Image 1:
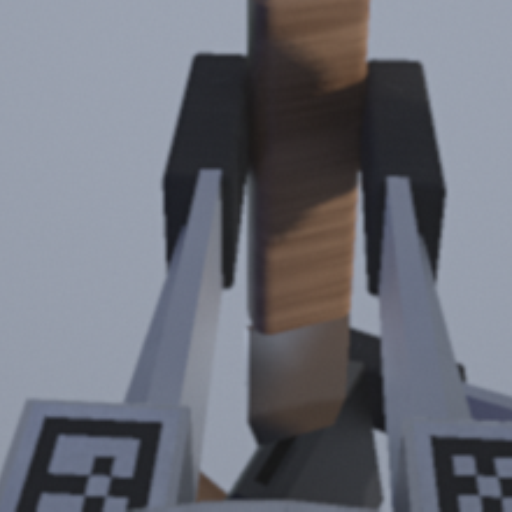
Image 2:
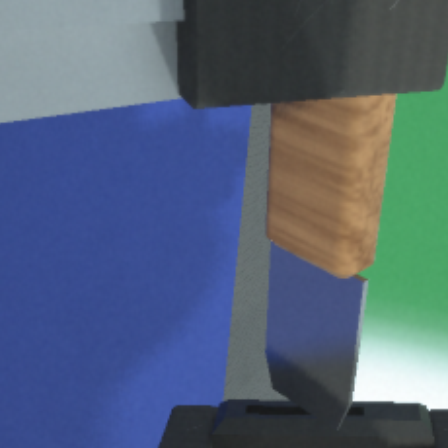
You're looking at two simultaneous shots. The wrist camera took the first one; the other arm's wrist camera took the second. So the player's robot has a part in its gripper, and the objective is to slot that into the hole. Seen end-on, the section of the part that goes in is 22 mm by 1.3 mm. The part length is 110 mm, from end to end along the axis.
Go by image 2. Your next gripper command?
Swing the part's tail end 4° to the left and 8° further from the camera, pivoting on its leading end. Turn it 41° anticlockwise, as seen from its tail end. Move the part 2.0 mm further from the camera. Then slide it straight in.

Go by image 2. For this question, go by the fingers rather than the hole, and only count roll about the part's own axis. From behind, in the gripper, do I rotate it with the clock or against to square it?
with

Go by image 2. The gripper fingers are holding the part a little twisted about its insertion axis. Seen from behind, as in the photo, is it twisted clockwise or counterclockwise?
Counterclockwise
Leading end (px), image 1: x=295, y=434
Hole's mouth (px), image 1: x=288, y=436
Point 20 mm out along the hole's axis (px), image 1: x=275, y=370
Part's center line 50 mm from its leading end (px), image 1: x=301, y=256
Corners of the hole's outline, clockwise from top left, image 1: x=308, y=390, x=321, y=395, x=267, y=486, x=253, y=480
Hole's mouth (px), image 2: x=304, y=410
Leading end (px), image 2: x=304, y=408
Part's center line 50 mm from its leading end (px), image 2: x=325, y=174
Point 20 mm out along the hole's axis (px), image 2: x=305, y=321
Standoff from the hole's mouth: 1.8 mm
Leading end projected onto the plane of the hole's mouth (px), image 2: x=304, y=415
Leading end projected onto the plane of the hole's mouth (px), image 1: x=296, y=439
